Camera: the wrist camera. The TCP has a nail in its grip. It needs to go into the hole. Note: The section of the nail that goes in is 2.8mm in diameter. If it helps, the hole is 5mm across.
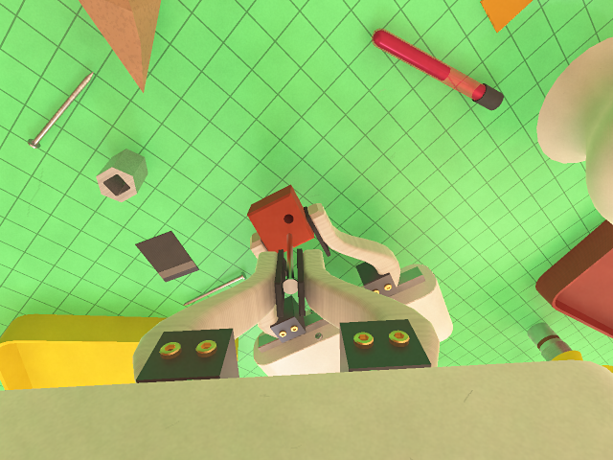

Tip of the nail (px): (289,233)
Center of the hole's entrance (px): (288,218)
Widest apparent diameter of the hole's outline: 10 px
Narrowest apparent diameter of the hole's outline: 9 px
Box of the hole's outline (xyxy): [283, 214, 293, 223]
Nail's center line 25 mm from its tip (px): (289,252)
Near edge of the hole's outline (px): (289,214)
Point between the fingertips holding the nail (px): (291,263)
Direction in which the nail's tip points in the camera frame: [-0.05, -0.34, 0.94]
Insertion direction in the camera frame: [-0.03, -0.34, 0.94]
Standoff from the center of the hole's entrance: 0.000 m
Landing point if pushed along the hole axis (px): (289,232)
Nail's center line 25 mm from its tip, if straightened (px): (288,252)
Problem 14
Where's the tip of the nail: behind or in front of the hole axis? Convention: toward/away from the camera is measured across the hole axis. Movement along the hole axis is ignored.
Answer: Behind
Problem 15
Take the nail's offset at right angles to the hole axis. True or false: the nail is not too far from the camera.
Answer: False
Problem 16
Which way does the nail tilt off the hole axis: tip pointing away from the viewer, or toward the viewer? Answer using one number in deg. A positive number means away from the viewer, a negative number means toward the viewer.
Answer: 0
